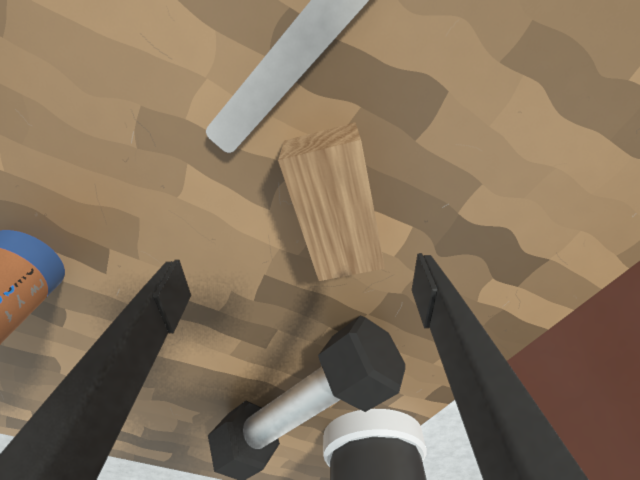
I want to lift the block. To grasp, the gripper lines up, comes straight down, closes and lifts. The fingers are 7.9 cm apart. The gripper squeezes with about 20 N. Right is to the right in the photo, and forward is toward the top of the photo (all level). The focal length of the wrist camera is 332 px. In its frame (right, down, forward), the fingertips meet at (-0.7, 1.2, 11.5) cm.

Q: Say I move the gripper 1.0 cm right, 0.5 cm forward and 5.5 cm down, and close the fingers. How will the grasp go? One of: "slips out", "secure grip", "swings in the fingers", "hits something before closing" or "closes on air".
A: secure grip
